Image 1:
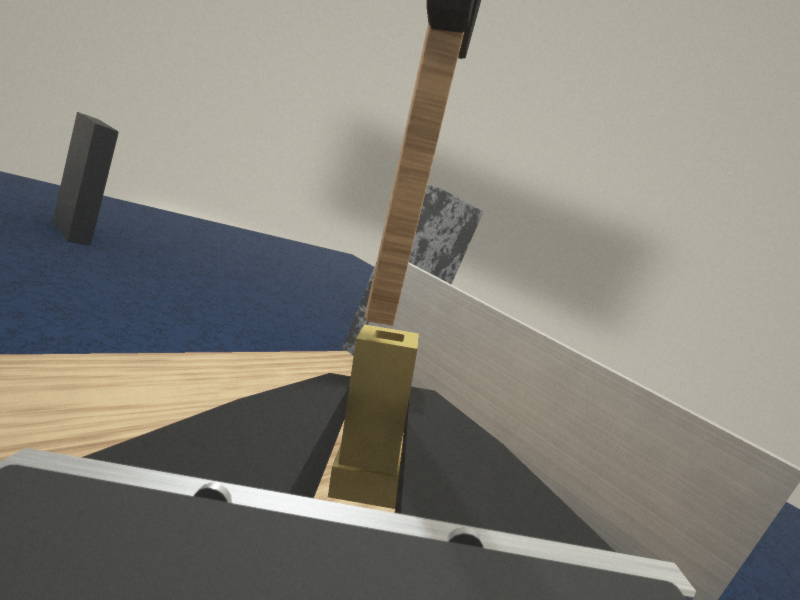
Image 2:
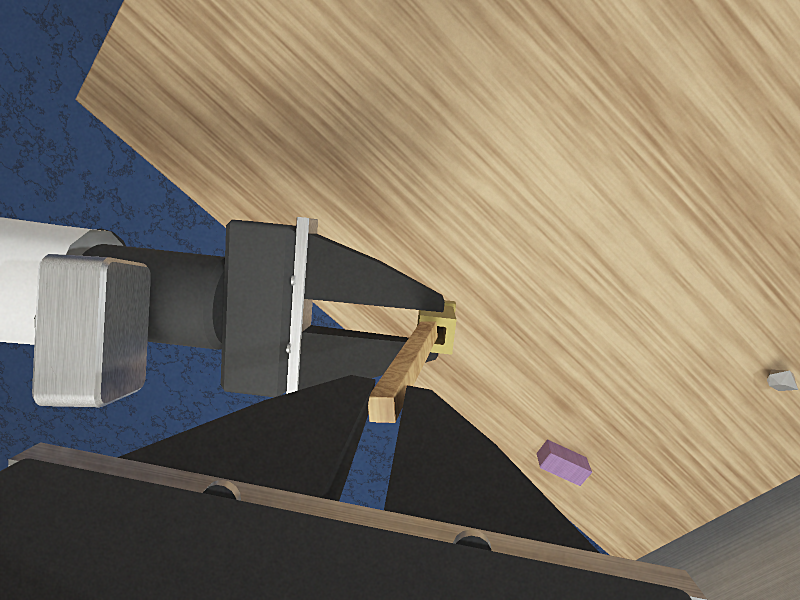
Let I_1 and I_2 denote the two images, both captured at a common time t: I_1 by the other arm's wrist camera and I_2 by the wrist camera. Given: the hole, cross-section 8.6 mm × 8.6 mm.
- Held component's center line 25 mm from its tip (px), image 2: (418, 346)
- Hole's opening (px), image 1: (389, 335)

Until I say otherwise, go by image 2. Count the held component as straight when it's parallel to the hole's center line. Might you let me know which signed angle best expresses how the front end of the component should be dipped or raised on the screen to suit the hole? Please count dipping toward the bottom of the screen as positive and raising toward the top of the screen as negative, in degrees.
+4°
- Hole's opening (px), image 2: (436, 335)
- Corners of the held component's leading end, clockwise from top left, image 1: (365, 311), (391, 315), (393, 326), (365, 321)

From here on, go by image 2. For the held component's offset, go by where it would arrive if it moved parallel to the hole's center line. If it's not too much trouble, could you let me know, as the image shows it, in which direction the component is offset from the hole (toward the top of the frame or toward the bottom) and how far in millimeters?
Toward the top of the frame, 4 mm
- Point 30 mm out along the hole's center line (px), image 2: (436, 351)

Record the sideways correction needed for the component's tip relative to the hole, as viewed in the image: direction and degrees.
Left, 8°

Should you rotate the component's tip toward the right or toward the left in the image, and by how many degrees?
Toward the left, 8°
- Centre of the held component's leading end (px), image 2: (428, 329)
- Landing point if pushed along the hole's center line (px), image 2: (428, 327)
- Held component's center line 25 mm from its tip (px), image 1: (399, 230)

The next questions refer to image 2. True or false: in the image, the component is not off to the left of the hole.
False
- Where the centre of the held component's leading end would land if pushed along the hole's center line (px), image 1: (376, 337)
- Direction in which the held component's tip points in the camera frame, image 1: [-0.22, 0.92, 0.32]
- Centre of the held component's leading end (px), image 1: (379, 318)

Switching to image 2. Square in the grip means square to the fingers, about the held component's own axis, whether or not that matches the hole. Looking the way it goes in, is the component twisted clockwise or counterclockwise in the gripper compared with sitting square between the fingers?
It's twisted counterclockwise in the gripper.

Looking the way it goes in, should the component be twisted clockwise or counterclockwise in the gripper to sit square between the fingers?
It should be twisted clockwise in the gripper.
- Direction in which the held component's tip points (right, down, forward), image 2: [0.22, -0.22, 0.95]
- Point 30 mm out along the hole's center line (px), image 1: (405, 231)

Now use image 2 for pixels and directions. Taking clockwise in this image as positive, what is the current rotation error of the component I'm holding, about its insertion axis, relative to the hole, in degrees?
-10°

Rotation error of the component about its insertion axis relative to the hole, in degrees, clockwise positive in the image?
-10

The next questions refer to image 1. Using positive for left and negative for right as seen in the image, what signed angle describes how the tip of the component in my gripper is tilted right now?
4°

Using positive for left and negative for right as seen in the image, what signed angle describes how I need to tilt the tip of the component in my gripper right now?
-4°

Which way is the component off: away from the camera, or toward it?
toward

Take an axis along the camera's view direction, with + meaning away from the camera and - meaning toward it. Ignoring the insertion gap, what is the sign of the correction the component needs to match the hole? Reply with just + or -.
+

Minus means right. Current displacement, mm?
4 mm
